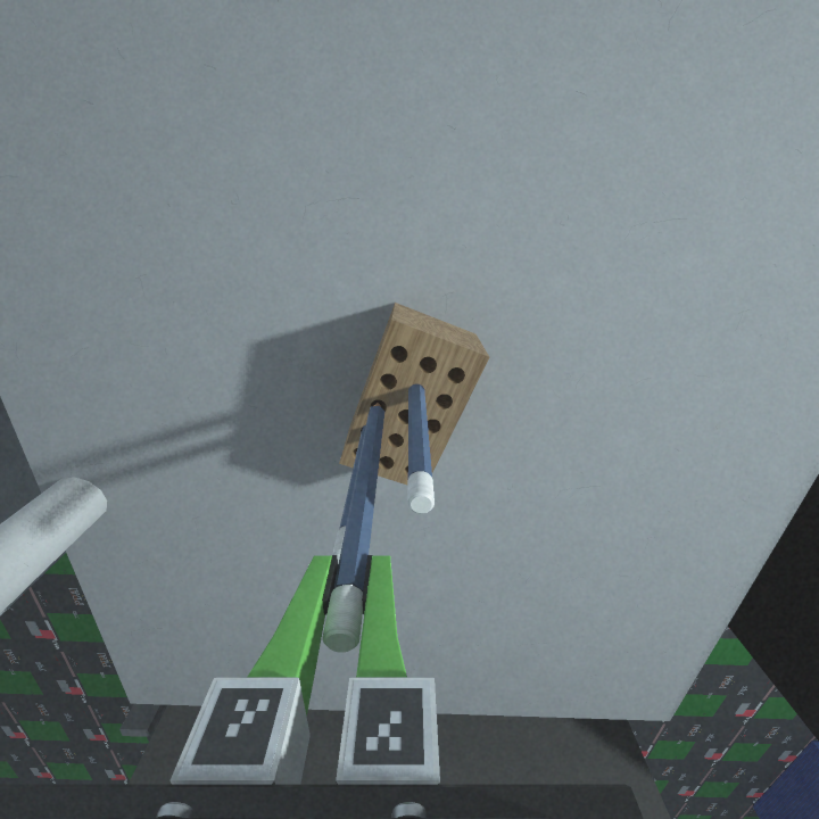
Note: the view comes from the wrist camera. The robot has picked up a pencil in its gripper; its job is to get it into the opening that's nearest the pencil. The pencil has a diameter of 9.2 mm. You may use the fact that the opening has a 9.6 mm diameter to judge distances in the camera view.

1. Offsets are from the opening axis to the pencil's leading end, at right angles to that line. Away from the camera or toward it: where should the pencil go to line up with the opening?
Away from it
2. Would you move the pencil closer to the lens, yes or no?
No
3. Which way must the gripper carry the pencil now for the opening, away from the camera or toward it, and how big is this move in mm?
Away from the camera, 3.2 mm.
